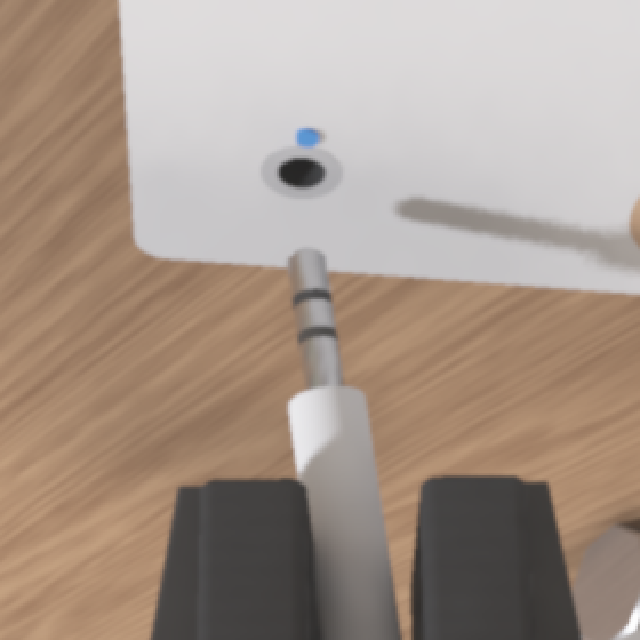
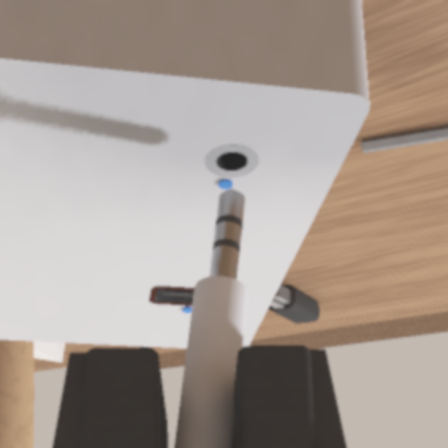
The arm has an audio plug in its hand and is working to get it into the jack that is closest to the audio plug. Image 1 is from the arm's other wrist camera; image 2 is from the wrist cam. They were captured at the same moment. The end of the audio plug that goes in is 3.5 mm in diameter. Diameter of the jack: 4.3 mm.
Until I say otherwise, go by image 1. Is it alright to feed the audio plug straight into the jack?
Not yet. Swing the audio plug's tail end 7° left and 3° towards the camera, pivoting on its leading end. Move the audio plug 2.3 mm towards the camera. Then push it straight in.
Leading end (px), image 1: (305, 255)
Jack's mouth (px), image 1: (301, 172)
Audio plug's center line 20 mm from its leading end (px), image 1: (336, 467)
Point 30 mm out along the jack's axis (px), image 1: (302, 490)
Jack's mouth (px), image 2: (232, 161)
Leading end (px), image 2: (232, 195)
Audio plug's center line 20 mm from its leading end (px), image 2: (216, 333)
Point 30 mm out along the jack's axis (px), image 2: (238, 371)
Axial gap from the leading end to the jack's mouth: 6.7 mm
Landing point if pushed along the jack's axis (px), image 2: (231, 150)
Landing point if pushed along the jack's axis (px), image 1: (305, 189)

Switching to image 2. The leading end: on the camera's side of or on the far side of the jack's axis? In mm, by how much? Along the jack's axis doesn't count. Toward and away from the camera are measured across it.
2.3 mm to the camera's side

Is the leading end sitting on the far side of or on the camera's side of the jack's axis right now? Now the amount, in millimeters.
2.3 mm to the camera's side

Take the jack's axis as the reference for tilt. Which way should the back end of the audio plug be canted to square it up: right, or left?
It should be canted right.

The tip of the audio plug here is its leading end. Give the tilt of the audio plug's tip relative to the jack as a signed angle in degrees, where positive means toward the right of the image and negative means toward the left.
+7°
